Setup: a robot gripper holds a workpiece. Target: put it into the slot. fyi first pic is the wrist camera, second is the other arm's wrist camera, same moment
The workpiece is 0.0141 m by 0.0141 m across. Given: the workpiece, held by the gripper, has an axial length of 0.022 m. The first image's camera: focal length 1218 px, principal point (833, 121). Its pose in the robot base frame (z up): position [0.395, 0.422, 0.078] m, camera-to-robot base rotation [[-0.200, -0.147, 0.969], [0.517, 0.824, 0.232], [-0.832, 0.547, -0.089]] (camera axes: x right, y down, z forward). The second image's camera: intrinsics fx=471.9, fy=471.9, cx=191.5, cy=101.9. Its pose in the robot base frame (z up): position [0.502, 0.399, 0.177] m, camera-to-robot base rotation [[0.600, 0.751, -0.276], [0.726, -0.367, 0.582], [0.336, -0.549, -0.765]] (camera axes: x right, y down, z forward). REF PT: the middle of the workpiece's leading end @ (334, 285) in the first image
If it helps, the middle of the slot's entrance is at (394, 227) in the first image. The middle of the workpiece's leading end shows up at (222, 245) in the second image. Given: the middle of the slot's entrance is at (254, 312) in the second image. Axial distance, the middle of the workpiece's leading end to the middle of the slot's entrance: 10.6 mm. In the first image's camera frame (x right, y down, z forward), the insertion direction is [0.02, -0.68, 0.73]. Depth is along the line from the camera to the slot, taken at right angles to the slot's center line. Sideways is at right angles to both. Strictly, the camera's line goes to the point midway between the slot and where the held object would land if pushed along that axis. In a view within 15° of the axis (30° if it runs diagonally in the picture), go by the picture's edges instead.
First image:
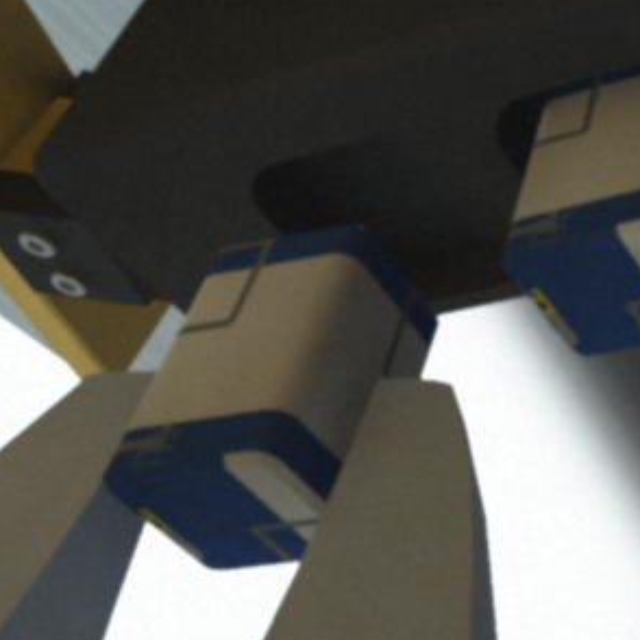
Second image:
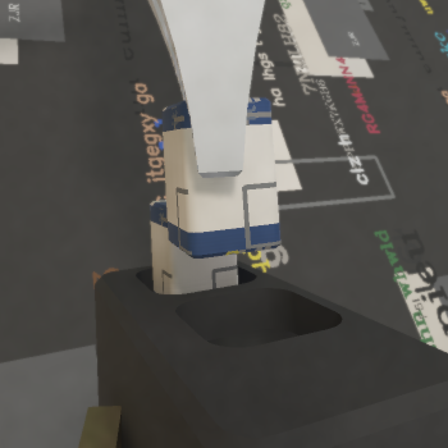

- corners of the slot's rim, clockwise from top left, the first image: (226, 177), (430, 121), (550, 274), (363, 317)
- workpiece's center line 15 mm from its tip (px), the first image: (269, 438)
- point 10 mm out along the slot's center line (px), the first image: (362, 312)
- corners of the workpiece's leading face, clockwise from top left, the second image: (170, 242), (244, 233), (279, 247), (194, 259)
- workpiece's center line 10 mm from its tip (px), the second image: (218, 179)
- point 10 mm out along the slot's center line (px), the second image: (250, 246)
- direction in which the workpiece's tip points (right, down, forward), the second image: [0.06, 0.99, -0.09]
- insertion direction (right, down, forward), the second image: [0.06, 0.99, -0.10]
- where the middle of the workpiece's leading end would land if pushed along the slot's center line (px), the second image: (226, 317)
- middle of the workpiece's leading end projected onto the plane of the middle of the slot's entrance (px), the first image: (371, 194)

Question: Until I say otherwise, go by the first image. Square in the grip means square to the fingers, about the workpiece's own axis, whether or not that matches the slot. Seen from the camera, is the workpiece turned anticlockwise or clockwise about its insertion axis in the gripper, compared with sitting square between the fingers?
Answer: Anticlockwise

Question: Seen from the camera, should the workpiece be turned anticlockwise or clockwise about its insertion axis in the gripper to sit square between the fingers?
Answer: Clockwise

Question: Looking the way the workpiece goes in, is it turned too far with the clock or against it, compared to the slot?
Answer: With it

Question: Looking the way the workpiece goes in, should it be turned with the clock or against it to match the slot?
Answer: Against it

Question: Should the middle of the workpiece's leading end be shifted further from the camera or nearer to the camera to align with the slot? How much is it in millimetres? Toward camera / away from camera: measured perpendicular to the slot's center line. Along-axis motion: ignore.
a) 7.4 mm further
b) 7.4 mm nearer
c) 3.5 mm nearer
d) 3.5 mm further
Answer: d

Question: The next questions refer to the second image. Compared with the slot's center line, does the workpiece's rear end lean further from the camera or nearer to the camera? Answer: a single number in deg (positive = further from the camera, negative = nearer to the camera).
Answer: -1
